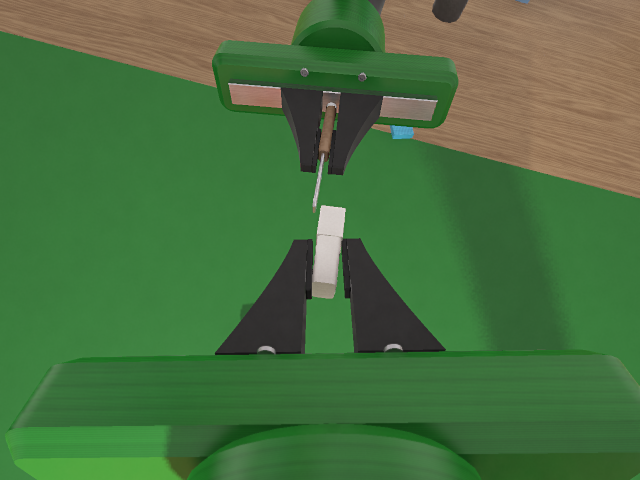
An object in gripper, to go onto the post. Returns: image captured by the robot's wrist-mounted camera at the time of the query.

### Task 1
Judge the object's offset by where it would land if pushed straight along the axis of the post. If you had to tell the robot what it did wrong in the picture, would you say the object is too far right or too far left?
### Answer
I'd say it's too far right.
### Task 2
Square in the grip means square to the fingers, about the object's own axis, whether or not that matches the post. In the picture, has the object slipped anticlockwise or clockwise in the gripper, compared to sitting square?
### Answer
clockwise
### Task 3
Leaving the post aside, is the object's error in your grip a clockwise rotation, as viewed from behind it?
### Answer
Yes
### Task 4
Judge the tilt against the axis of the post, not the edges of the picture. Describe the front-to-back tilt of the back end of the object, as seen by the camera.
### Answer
Leaning toward the camera
